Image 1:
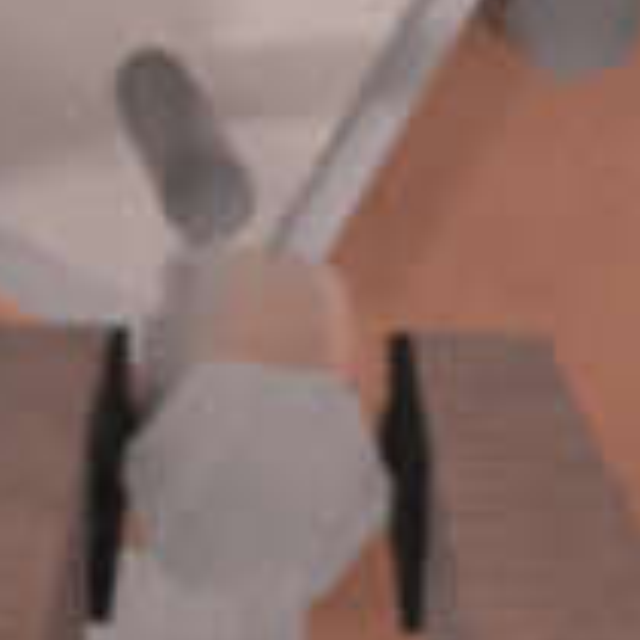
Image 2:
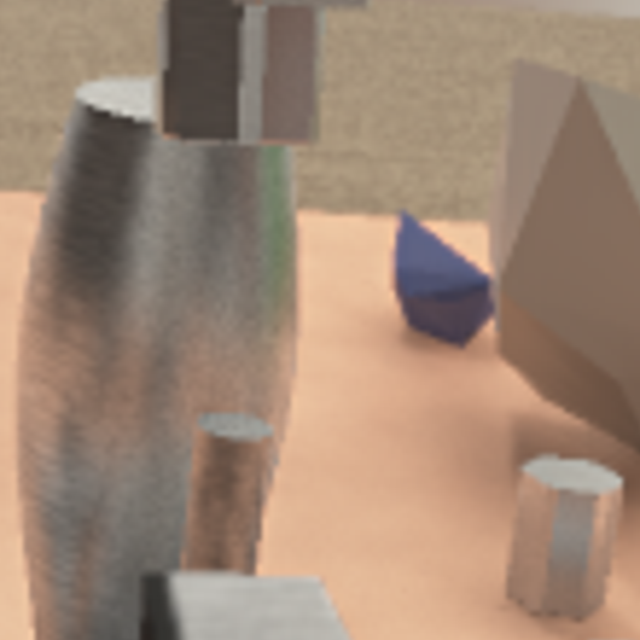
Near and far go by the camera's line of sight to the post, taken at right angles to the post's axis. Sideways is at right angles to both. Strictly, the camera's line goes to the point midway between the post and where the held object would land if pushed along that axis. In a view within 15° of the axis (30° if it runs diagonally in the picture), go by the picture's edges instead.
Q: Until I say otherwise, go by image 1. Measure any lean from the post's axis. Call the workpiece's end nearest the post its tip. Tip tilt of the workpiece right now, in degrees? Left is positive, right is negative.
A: -9°

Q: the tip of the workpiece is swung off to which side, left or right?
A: right

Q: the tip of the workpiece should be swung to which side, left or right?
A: left

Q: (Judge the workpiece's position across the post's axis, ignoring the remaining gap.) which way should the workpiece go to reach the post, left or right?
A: right

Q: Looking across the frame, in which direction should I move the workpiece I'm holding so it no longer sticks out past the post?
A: To the right.

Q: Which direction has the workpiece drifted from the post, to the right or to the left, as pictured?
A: It has drifted to the left.

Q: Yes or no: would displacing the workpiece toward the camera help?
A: Yes

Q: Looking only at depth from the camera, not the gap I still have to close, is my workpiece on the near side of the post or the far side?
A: It's on the far side.
